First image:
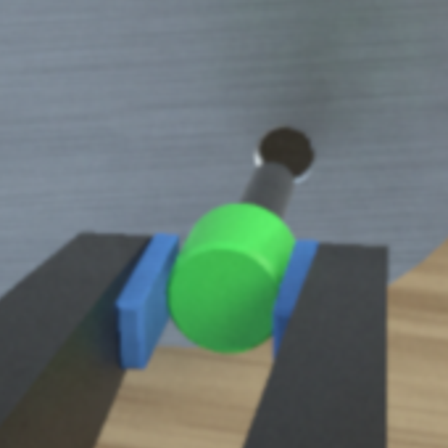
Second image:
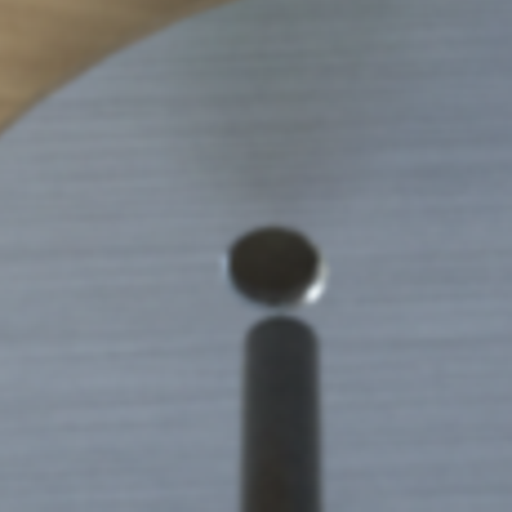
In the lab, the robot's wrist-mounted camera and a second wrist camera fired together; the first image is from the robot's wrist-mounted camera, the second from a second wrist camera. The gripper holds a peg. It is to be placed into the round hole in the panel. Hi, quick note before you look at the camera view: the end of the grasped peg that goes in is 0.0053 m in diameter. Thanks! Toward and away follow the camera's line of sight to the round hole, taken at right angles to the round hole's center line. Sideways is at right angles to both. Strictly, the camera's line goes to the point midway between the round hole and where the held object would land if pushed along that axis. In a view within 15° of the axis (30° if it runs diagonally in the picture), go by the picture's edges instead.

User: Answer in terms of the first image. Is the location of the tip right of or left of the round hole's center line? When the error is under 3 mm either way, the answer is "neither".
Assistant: neither
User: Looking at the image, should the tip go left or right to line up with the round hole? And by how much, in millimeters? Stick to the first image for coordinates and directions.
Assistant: right, 0.2 mm
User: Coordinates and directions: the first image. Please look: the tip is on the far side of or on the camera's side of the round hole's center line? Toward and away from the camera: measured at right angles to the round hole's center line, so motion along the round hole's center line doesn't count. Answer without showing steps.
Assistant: far side
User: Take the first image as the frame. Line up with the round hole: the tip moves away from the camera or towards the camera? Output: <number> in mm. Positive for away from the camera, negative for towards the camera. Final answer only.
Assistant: -0.8
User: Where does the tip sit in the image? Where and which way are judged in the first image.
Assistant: (272, 184)
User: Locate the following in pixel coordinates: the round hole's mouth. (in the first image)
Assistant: (285, 154)
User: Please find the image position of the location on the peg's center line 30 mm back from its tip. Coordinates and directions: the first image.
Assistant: (232, 280)
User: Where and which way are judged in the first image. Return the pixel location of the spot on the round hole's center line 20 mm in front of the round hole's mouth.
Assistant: (263, 209)
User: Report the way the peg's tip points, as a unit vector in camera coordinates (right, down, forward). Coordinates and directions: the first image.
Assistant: [0.00, -0.40, 0.92]
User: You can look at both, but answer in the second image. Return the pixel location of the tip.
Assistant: (281, 345)
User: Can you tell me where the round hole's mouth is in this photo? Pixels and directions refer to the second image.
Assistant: (274, 270)
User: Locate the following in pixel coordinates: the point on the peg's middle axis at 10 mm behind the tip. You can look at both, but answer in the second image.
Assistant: (281, 447)
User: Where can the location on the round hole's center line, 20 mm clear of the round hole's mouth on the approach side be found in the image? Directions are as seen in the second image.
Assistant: (273, 464)
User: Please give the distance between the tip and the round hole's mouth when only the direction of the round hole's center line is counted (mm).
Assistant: 9.2 mm
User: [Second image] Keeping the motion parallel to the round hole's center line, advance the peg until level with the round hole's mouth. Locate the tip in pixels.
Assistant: (281, 262)
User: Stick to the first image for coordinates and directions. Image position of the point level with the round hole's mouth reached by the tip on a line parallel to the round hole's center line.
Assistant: (281, 160)
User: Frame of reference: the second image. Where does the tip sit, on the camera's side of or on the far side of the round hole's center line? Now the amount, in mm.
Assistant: camera's side, 0.7 mm
